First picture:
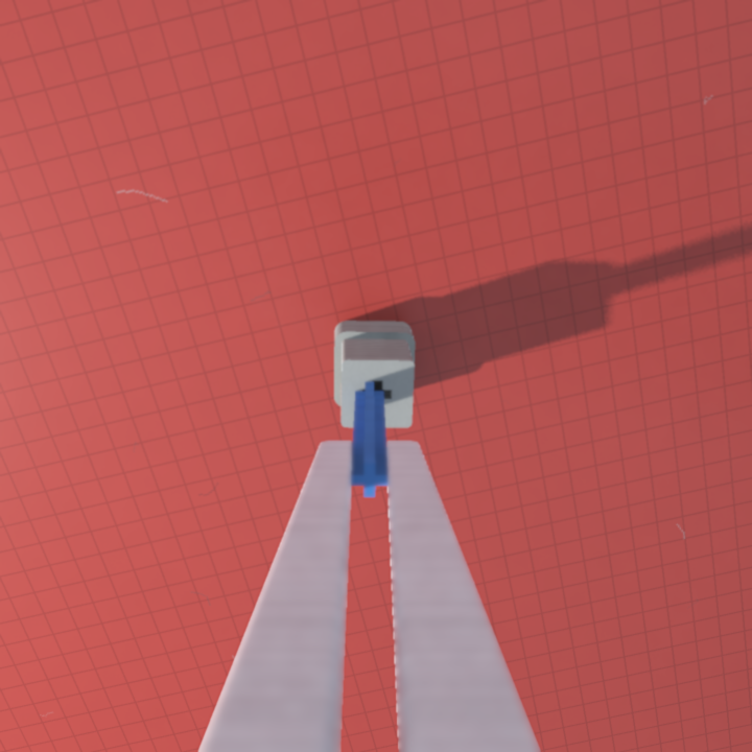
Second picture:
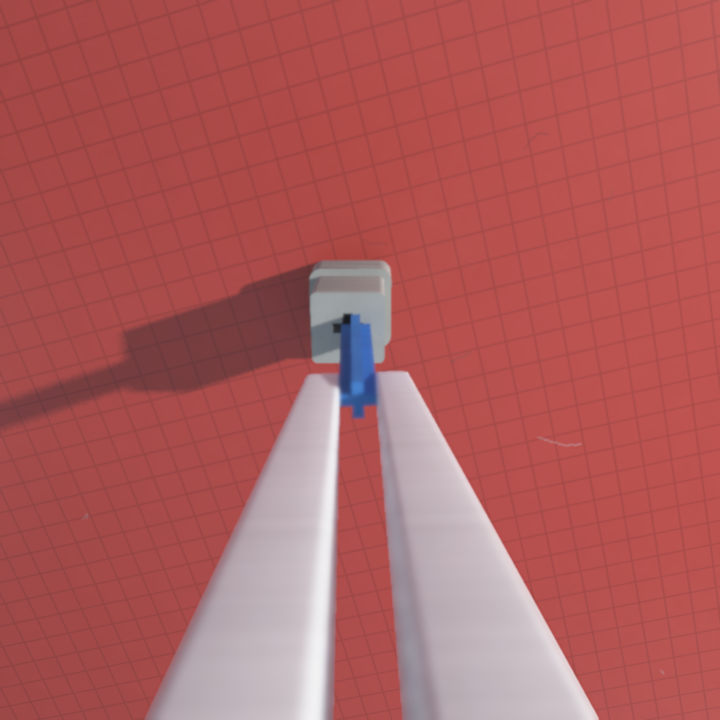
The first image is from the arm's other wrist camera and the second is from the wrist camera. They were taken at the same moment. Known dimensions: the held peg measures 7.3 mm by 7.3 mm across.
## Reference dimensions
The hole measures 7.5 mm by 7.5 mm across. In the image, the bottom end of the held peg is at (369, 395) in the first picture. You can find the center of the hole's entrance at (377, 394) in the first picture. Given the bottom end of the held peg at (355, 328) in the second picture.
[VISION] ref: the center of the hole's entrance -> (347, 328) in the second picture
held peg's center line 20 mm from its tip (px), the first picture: (369, 425)
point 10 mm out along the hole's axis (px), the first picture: (379, 408)
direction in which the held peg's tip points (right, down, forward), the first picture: [0.00, -0.32, 0.95]
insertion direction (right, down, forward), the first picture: [-0.04, -0.32, 0.95]
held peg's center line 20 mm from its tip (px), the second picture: (356, 353)
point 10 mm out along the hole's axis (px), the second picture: (346, 340)
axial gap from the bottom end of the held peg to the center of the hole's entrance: 0.3 mm
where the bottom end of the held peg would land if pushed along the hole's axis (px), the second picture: (355, 327)
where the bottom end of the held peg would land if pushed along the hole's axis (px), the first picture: (369, 394)
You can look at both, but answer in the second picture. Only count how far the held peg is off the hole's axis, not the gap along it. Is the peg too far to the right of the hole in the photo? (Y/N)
Y
